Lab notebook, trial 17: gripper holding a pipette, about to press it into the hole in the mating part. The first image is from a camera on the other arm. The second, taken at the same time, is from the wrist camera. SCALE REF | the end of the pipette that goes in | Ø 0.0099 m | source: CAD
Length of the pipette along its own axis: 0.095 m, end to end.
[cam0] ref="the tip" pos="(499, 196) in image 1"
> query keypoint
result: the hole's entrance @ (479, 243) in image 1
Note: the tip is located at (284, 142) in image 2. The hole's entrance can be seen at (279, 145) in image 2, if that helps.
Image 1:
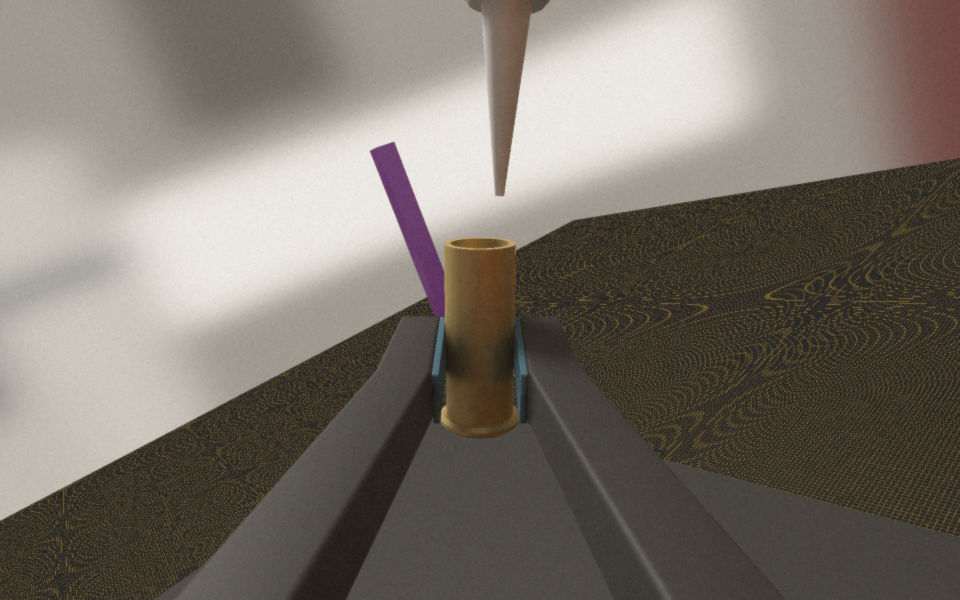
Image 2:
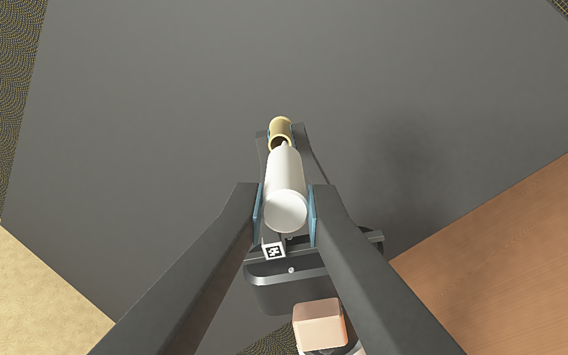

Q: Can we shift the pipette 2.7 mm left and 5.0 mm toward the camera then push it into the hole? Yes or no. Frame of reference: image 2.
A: No. That move goes the wrong way. Swing the pipette's tail end 4 deg away from the camera, pivoting on its tip. Move the pipette 2.7 mm left and 5.0 mm away from the camera. Then guide it straight in.
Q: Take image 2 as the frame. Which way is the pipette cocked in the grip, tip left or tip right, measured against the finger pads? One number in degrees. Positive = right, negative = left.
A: -1
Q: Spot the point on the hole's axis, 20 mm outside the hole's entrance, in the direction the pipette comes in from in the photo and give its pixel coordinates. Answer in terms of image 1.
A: (479, 141)
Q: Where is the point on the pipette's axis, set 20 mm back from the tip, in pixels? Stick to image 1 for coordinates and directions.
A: (503, 94)
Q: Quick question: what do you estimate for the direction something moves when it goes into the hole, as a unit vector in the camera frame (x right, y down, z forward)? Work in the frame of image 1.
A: [0.00, 0.97, 0.26]
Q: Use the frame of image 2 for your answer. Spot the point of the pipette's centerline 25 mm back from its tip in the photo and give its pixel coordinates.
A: (284, 154)
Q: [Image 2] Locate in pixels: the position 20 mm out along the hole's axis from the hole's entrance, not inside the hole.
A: (278, 156)
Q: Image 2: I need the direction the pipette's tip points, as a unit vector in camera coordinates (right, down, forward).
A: [0.00, -0.35, 0.94]
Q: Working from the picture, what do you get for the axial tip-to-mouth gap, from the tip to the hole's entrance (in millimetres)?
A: 9.1
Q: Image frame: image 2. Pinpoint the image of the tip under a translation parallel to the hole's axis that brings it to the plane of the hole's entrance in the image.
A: (284, 137)
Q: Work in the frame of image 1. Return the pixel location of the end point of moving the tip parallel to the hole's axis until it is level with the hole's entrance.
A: (499, 239)
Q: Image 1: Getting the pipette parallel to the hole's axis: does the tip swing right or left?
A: right
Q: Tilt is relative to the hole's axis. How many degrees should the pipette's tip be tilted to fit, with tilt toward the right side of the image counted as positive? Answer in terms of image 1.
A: 2°
